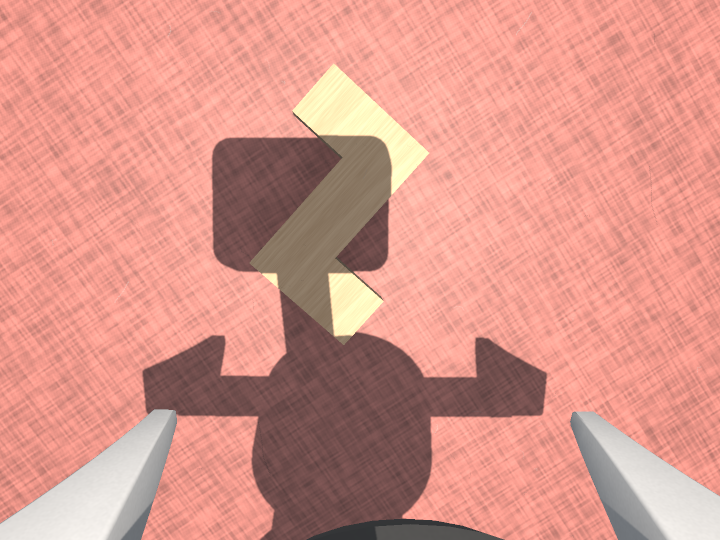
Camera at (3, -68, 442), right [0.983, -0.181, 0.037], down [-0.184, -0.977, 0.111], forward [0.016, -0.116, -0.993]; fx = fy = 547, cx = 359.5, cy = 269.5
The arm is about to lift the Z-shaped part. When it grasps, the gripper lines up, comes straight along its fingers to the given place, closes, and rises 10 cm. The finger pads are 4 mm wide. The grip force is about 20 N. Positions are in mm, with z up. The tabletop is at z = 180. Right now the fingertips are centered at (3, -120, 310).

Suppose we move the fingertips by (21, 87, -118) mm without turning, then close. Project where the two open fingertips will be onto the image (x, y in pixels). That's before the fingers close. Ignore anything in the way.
(260, 121) and (481, 127)

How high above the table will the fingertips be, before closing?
12 mm

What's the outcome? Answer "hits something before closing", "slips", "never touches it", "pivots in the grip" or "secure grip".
slips

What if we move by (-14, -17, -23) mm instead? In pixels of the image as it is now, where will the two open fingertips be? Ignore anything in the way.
(165, 450) and (501, 451)

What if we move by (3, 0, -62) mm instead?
(235, 349) and (507, 351)
